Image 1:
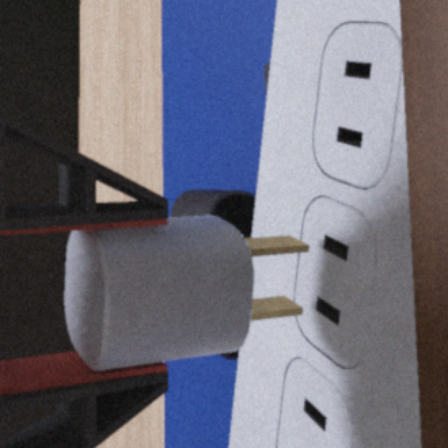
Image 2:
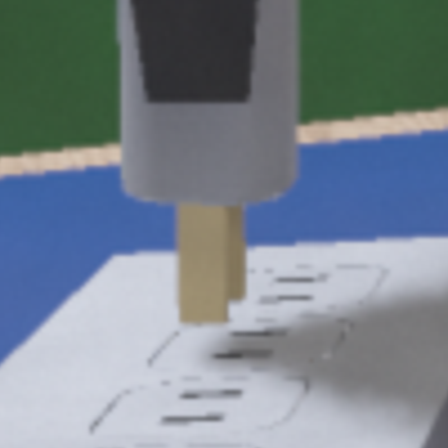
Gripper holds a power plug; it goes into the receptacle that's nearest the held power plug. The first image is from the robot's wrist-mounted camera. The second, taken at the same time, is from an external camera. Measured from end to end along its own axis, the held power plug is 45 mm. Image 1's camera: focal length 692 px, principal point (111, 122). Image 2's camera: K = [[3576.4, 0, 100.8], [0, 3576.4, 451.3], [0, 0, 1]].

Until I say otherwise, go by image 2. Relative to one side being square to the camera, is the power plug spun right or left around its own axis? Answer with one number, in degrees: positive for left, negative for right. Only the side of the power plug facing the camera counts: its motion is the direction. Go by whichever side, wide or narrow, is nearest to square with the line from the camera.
11

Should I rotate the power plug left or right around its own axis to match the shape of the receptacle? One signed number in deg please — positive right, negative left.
0

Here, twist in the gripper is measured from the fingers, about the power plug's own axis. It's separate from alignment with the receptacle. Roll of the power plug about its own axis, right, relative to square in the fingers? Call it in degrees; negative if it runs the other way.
-8

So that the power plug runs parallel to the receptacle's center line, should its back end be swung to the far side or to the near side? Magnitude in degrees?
3 deg to the far side

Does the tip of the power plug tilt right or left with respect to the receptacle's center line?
Left

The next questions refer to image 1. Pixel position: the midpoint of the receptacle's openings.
(331, 279)

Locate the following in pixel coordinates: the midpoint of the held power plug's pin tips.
(297, 274)

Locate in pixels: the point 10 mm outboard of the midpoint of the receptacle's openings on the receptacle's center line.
(285, 280)

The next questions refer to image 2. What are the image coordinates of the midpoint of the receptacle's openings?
(250, 343)

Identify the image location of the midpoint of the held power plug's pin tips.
(212, 312)

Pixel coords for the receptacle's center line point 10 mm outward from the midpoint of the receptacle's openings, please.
(244, 269)

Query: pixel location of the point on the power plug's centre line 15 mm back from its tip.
(211, 200)

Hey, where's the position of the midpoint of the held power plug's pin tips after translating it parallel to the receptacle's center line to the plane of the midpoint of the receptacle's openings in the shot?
(215, 346)

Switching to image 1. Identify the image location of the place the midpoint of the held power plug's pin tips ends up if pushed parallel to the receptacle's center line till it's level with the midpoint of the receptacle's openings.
(317, 273)
